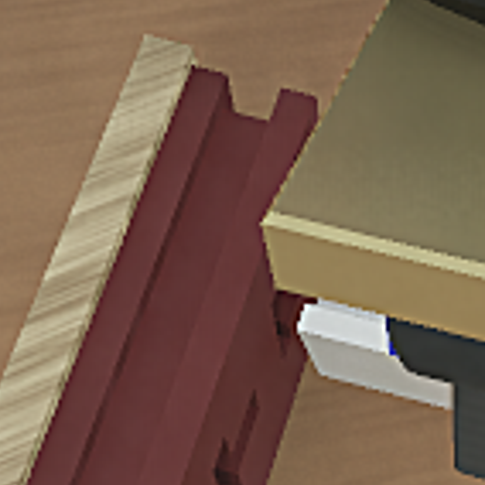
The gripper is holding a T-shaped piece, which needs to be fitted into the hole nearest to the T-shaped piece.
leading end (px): (324, 308)
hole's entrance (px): (291, 294)
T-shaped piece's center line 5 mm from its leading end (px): (359, 318)
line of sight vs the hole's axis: 76 degrees
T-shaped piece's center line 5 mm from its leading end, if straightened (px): (361, 318)
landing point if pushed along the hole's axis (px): (281, 298)
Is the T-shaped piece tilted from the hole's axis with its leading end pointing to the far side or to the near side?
far side
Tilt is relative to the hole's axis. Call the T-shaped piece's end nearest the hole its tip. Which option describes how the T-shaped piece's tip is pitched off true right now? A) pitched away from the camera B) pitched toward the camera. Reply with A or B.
A
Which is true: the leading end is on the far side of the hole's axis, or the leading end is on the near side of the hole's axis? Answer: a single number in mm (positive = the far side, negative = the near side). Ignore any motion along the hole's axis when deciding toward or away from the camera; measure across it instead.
-5.1
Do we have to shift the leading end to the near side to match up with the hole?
no
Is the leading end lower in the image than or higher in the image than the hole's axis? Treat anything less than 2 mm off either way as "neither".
neither
